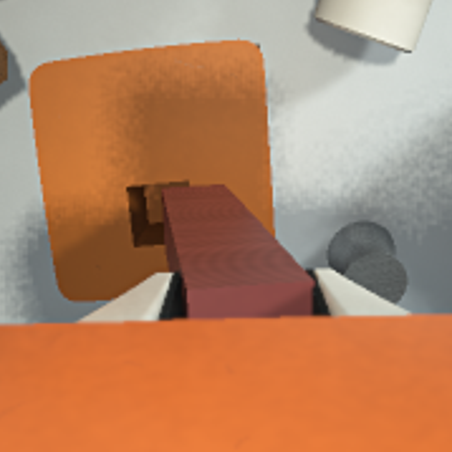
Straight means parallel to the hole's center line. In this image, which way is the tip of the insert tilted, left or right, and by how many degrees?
Left, 9 degrees

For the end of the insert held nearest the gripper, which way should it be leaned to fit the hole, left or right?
left

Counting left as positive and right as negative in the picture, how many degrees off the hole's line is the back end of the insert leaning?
-9°

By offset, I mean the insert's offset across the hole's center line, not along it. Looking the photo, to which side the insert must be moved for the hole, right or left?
Left

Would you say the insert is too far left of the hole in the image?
No
